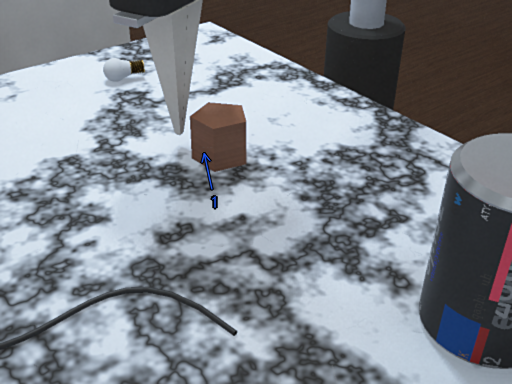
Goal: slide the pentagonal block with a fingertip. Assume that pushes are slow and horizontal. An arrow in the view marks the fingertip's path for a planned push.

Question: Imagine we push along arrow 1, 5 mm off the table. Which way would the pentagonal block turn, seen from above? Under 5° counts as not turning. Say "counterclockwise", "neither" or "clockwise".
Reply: clockwise
